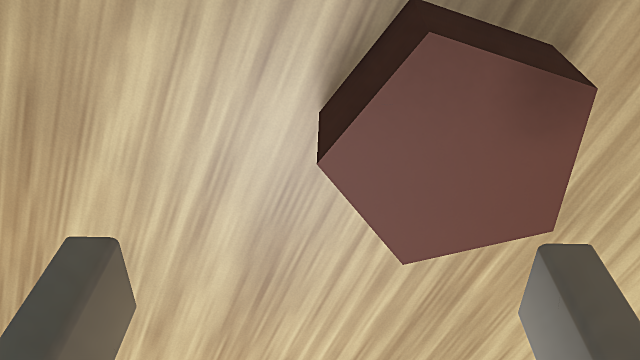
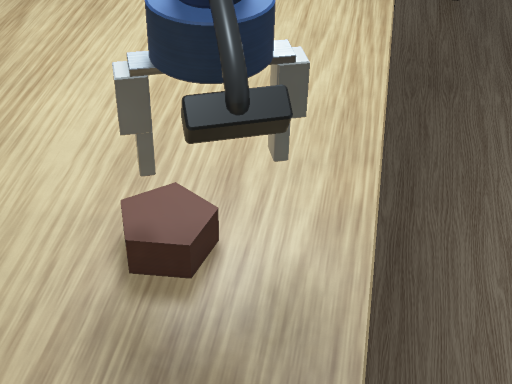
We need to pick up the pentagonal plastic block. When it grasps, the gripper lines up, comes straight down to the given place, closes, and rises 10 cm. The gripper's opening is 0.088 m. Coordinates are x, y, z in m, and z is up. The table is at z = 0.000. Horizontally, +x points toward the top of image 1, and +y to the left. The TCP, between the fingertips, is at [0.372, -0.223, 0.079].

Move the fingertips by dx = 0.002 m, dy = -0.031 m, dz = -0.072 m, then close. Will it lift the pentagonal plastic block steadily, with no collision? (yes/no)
yes

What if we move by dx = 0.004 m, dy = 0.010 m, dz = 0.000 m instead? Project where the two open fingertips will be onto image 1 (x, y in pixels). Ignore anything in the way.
[81, 259] and [484, 265]

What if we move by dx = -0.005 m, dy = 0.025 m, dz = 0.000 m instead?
[26, 288] and [409, 294]

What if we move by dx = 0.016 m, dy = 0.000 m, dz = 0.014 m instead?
[88, 259] and [568, 267]
